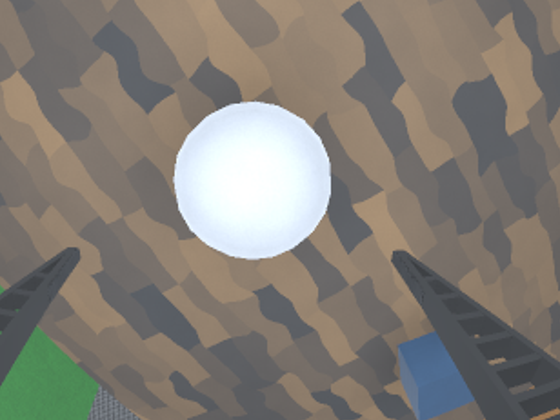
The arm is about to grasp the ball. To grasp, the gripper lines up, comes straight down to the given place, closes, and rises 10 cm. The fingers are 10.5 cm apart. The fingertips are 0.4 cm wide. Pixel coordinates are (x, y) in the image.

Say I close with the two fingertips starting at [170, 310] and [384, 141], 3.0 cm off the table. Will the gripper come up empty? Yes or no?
Yes
